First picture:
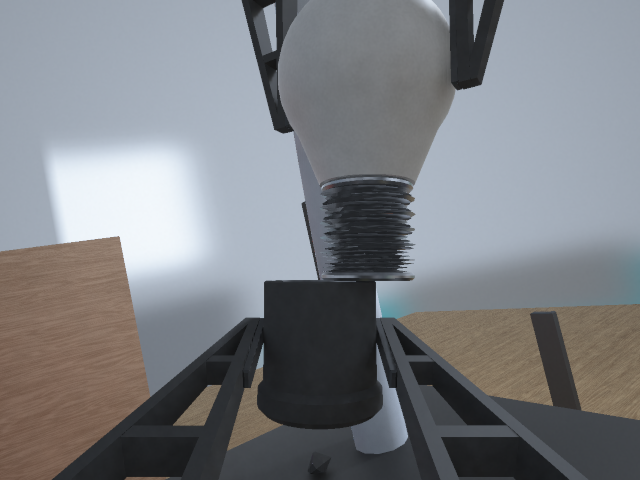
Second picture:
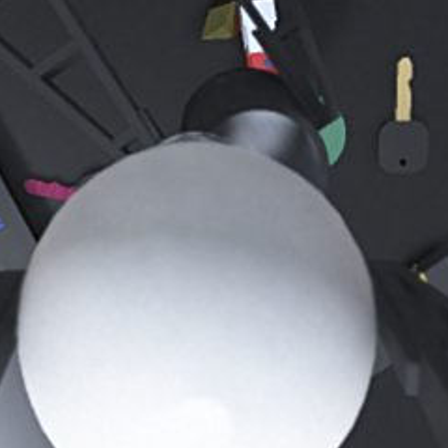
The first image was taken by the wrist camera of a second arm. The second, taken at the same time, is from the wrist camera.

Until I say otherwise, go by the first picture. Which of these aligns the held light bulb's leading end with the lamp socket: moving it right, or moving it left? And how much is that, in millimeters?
13.1 mm left
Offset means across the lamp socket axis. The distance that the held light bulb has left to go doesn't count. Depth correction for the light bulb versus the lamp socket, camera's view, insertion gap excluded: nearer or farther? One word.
farther
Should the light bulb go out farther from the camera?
Yes
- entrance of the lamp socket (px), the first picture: (320,280)
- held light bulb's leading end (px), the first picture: (367,280)
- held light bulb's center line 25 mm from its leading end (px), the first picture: (366,188)
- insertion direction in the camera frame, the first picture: [0.00, 1.00, -0.08]
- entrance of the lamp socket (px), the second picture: (257,172)
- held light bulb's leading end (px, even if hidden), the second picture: (195,187)
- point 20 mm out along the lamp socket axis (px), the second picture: (267,205)
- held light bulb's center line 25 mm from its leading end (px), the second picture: (195,232)
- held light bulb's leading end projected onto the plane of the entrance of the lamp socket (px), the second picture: (195,186)
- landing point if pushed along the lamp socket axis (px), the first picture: (367,280)
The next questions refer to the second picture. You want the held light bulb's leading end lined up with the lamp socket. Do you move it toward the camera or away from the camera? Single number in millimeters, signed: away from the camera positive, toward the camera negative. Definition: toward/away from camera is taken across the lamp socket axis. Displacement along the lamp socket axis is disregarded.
-1.1
